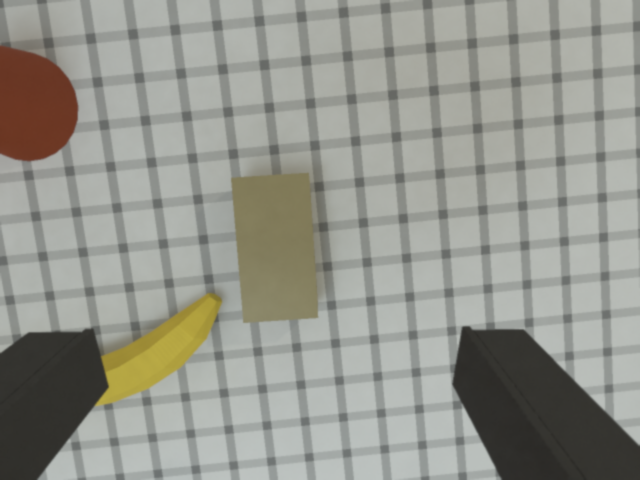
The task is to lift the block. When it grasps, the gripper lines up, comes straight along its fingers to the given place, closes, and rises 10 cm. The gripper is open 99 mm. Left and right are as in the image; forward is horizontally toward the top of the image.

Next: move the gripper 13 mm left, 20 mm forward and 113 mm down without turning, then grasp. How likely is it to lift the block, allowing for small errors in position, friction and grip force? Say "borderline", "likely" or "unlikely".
likely
